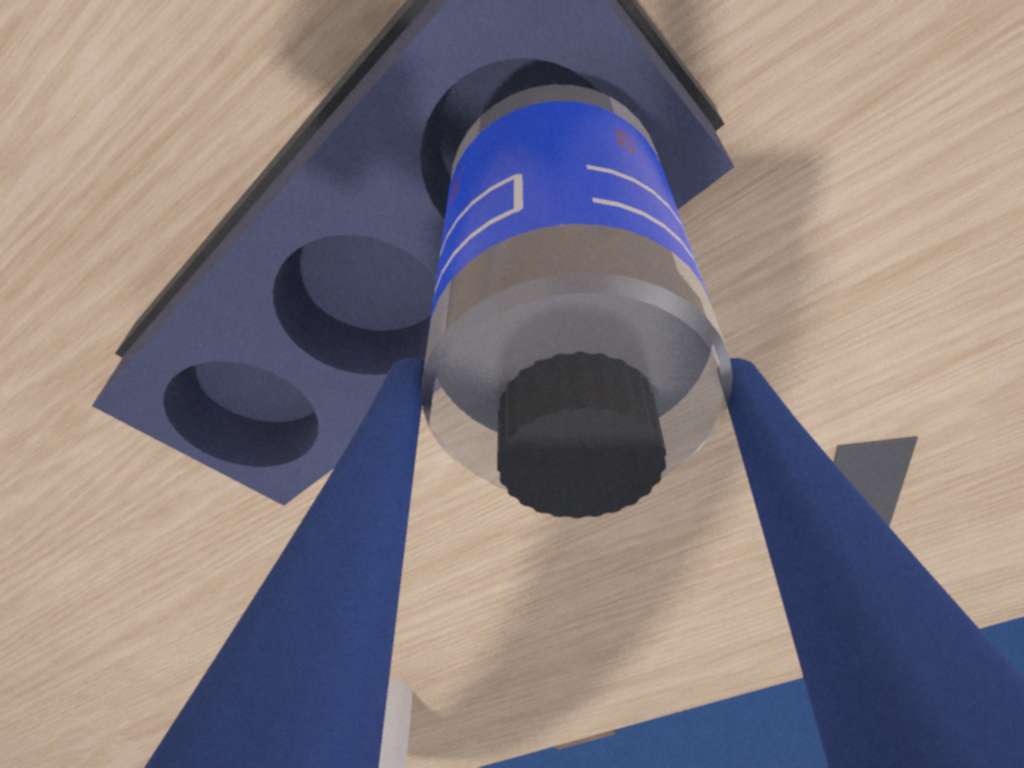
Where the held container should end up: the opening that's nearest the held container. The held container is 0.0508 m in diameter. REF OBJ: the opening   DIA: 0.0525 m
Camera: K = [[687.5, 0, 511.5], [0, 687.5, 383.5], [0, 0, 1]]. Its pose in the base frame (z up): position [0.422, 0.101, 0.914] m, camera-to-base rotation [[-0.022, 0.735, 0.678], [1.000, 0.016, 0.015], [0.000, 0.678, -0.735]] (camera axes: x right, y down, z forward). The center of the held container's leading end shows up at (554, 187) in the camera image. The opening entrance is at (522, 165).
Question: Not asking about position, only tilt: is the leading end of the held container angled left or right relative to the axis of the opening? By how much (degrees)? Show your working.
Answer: Leading end at (554, 187)
50 mm back along its center line: (566, 309)
If it were straight, that would be at (566, 309)
The difference has a component of 0.0 px right
At about 5.2 px/mm, that's 0.0 / 5.2 = 0.0 mm
Its rear end leans asin(0.0 / 50) = 0° that way
Answer: 0 deg
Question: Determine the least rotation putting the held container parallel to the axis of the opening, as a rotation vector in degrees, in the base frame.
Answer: [0, 0, 0]
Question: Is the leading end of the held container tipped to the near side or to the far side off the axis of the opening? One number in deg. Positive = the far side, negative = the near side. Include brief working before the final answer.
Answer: Leading end at (554, 187)
50 mm back along its center line: (566, 309)
If it were straight, that would be at (566, 309)
The difference has a component of 0.0 px to the near side
At about 4.18 px/mm, that's 0.0 / 4.18 = 0.0 mm
Its rear end leans asin(0.0 / 50) = 0° that way
Answer: 0
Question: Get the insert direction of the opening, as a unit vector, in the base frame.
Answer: [0.00, 0.00, -1.00]
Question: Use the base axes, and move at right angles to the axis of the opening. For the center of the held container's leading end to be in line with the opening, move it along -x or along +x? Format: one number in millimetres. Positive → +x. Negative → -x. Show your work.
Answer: Move right ≈ -7.8 mm, along [-0.10, 0.99, 0.00]
Move to the far side ≈ -1.0 mm, along [0.99, 0.10, 0.00]
x: -7.8 × -0.1 + -1.0 × 0.99 = -0.2 mm
Answer: -0.2
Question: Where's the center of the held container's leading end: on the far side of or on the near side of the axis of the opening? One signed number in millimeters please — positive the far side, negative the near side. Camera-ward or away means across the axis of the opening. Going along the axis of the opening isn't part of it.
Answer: 1.0
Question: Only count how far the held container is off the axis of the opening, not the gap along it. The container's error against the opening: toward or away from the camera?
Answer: Away
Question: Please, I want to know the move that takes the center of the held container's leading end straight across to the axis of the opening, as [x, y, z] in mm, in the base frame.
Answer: [-0.2, -7.8, 0.0]
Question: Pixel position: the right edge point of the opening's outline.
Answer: (624, 157)
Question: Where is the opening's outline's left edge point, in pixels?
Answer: (421, 173)
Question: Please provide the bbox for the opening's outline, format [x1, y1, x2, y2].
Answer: [420, 59, 624, 252]
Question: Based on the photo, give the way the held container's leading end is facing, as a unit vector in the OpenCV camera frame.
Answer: [0.00, -0.68, 0.74]
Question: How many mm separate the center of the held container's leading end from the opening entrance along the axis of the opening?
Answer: 11.7 mm
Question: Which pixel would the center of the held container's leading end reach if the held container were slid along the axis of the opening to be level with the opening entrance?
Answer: (552, 166)
